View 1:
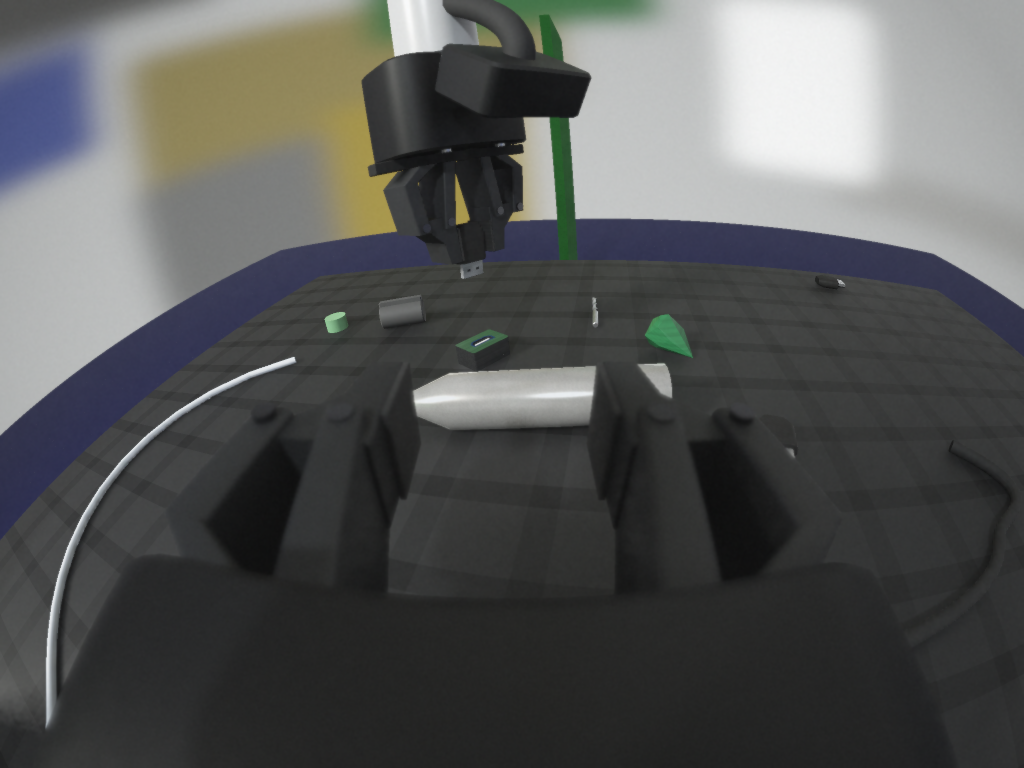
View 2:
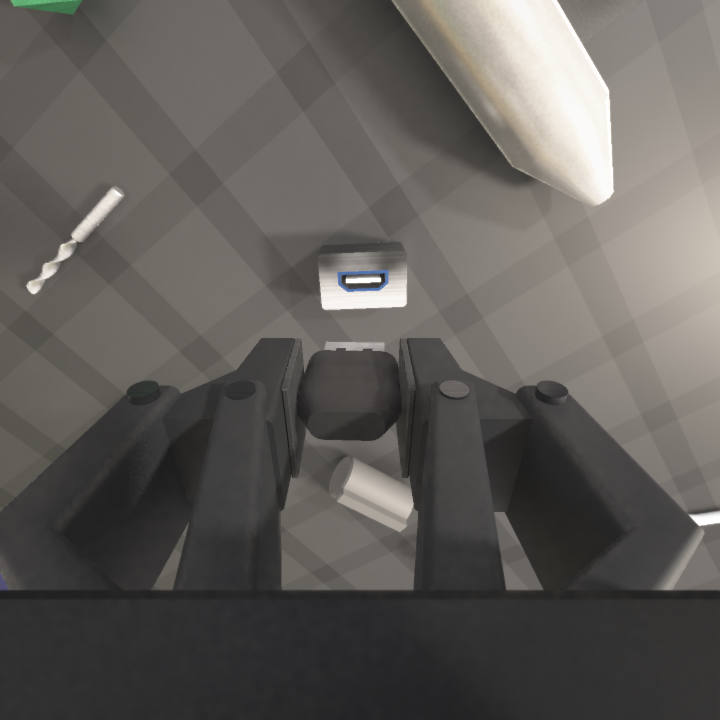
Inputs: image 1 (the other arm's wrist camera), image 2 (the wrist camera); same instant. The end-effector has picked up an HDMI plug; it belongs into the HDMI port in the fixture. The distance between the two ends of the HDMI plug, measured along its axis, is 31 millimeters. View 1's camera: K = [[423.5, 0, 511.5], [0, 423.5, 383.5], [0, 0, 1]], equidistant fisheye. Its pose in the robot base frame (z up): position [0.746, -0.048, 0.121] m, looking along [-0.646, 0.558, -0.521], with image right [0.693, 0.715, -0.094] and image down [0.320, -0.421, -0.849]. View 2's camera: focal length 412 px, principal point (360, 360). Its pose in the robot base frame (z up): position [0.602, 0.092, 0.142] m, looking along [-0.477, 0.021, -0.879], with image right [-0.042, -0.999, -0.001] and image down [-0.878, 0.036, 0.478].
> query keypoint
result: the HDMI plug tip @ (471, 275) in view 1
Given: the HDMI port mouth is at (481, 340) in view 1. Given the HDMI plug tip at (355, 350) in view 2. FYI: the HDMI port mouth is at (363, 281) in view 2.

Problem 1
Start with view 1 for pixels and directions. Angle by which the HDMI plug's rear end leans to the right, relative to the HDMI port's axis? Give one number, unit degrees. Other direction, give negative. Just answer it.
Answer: 3
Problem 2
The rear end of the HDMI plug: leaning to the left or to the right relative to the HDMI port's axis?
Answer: right
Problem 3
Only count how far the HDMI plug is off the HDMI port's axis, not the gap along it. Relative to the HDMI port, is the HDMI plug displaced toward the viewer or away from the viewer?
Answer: Away from the viewer
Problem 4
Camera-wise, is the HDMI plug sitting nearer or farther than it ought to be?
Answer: farther
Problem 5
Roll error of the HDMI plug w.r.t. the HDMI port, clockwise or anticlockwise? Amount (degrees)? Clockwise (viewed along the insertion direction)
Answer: 2 degrees clockwise
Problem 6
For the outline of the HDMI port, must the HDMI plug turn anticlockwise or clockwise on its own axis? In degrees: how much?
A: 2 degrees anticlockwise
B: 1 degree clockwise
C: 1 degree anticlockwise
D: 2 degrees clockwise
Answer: A
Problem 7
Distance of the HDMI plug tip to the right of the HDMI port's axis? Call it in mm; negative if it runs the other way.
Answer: -1
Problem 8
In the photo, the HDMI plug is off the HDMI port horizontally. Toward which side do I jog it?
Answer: The right side
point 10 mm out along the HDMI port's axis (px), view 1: (479, 325)
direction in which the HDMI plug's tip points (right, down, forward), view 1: [0.05, 0.86, 0.51]
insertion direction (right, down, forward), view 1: [0.09, 0.85, 0.52]
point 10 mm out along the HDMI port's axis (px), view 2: (363, 291)
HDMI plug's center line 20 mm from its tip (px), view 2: (350, 393)
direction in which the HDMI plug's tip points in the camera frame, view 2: [0.04, -0.46, 0.89]
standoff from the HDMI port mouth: 40 mm
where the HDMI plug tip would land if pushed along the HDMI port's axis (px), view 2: (356, 294)
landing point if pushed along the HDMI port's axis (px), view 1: (480, 337)
